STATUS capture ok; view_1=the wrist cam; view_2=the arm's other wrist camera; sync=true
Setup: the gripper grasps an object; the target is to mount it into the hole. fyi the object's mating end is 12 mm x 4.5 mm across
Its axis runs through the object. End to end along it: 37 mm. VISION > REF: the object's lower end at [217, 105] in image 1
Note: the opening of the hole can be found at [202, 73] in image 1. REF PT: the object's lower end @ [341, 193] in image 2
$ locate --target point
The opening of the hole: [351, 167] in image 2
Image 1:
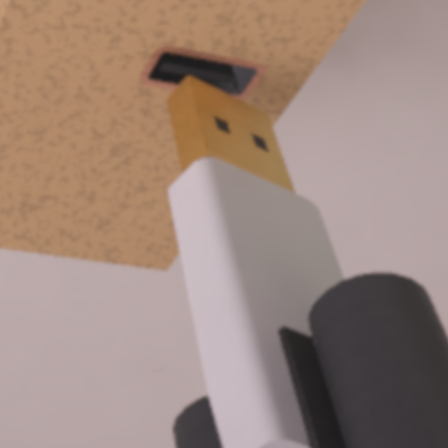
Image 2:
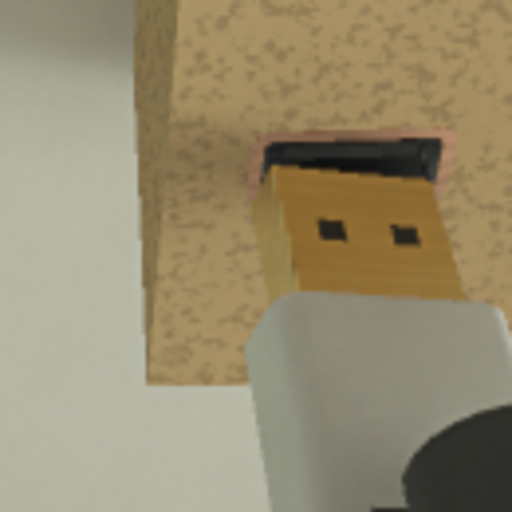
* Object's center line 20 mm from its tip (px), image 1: [264, 271]
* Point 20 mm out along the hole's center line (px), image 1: [250, 240]
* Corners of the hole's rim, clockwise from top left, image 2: [265, 141], [445, 136], [433, 190], [258, 196]
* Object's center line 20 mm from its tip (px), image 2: [399, 429]
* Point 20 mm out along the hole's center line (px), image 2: [393, 380]
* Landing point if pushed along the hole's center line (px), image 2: [334, 159]
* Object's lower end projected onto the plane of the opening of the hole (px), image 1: [209, 80]
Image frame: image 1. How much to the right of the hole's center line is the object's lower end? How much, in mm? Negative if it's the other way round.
1
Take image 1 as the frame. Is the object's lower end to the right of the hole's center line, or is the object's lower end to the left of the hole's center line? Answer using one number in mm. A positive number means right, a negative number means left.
1
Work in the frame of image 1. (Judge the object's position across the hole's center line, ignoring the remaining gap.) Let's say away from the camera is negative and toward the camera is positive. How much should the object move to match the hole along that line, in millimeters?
+1 mm
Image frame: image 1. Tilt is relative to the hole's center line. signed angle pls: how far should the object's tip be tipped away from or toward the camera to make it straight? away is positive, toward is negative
-6°
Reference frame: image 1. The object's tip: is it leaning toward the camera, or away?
away
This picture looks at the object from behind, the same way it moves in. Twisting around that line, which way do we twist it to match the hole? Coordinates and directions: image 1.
Counterclockwise.
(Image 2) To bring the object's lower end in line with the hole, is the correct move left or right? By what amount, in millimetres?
Right, 1 mm
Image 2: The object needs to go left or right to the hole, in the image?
Right
